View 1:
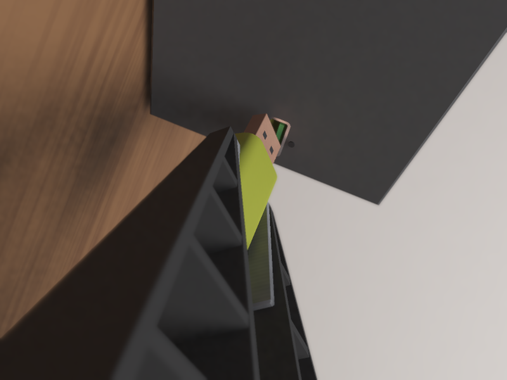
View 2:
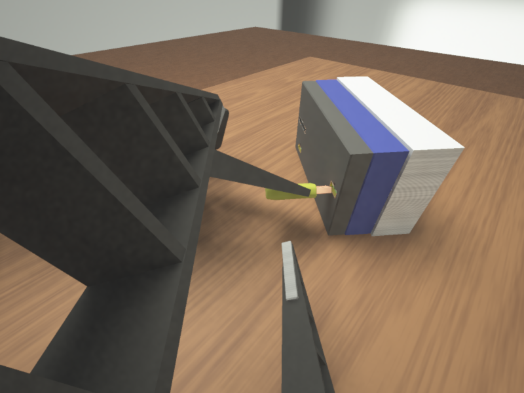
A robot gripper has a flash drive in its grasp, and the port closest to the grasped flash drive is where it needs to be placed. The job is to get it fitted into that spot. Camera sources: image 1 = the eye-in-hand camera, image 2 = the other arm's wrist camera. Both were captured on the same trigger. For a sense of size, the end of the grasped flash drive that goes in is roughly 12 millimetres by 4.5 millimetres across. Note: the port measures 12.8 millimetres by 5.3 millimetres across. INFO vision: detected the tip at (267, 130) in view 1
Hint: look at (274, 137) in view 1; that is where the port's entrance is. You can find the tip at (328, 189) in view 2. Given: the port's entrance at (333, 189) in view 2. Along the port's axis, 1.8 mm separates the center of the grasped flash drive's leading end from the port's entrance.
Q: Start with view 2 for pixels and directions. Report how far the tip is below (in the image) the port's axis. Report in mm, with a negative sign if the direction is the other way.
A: -0.2
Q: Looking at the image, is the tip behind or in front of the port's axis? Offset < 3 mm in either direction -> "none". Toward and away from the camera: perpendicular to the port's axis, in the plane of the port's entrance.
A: behind
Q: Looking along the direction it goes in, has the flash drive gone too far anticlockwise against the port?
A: Yes
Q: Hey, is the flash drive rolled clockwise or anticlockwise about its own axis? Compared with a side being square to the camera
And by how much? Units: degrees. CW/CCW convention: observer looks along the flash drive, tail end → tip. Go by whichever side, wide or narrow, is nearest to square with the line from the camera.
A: Can't tell exactly from this view: somewhere between 21.0° clockwise and 9.0° anticlockwise. A closer look or another angle would help.
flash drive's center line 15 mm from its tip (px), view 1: (250, 165)
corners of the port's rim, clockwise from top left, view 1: (271, 117), (288, 124), (277, 154), (261, 148)
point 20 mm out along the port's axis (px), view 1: (252, 184)
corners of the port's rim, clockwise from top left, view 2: (331, 181), (336, 192), (335, 197), (329, 186)
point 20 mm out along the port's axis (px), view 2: (306, 190)
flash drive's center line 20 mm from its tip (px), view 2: (302, 190)
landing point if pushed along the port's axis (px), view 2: (331, 189)
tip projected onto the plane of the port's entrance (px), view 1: (269, 127)
